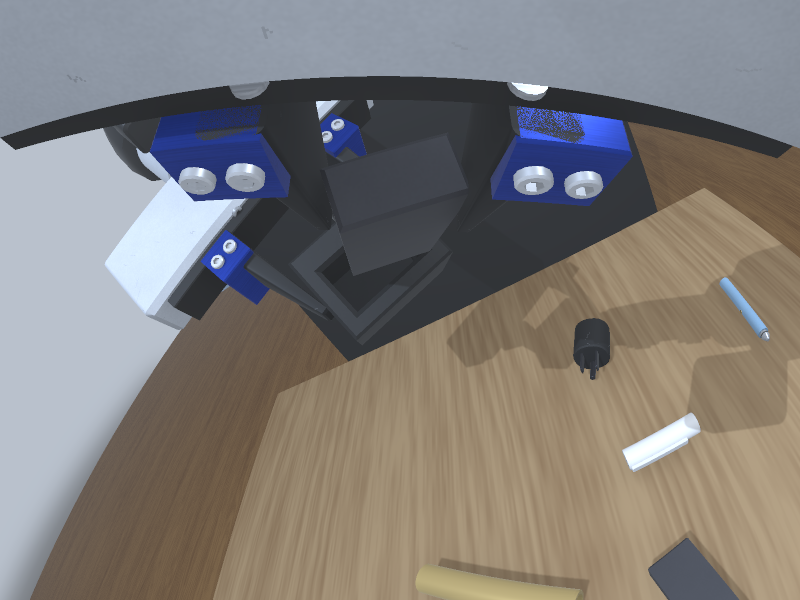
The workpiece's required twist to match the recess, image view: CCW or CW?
CCW
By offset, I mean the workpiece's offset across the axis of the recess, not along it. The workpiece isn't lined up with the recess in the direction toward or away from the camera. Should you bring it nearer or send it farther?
Nearer
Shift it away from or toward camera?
Toward
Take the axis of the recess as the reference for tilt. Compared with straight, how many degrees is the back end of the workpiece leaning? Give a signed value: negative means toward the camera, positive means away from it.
-5°
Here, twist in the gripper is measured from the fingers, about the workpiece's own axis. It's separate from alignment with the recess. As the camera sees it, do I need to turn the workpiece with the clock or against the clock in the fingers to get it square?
with
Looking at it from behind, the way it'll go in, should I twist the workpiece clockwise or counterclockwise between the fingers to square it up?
clockwise
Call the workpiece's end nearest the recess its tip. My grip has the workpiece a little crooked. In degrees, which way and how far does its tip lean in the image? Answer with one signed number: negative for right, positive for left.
2°
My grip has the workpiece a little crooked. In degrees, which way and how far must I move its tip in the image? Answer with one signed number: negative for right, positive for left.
-2°
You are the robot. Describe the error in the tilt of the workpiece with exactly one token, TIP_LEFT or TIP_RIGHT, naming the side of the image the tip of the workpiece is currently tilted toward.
TIP_LEFT
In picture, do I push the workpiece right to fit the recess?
No
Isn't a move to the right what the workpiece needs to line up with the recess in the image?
No
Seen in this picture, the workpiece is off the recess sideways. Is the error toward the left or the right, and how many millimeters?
Toward the right, 5 mm
